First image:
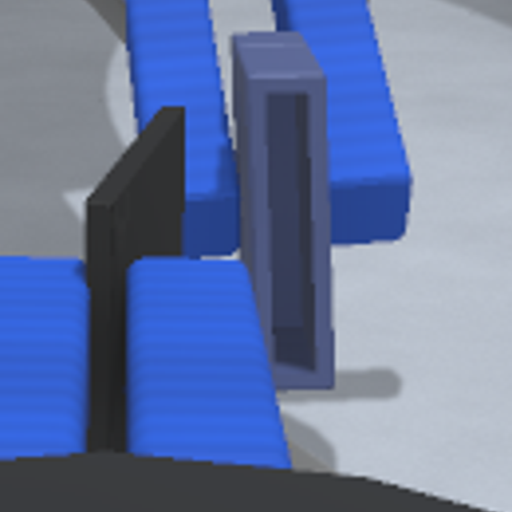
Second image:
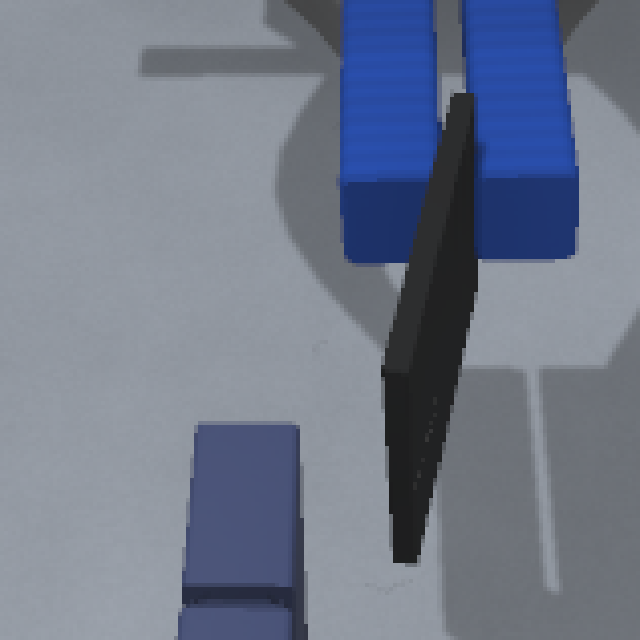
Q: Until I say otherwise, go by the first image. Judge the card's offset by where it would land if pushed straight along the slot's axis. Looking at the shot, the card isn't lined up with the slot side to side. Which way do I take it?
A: Right

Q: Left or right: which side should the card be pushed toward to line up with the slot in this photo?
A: right

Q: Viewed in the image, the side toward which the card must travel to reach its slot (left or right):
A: Right

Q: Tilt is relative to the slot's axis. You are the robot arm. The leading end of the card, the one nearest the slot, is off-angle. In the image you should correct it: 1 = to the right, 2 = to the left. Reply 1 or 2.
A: 2

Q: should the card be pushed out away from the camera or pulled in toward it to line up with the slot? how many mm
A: pushed out away from the camera, 3 mm

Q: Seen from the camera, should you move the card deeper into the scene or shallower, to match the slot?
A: Deeper

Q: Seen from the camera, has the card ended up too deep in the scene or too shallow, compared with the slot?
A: Too shallow

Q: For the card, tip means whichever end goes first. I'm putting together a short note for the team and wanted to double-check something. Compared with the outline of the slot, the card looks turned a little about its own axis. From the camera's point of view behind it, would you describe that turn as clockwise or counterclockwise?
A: Clockwise

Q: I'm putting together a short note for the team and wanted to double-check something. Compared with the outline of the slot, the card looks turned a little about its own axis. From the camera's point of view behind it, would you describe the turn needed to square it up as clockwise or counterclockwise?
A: Counterclockwise
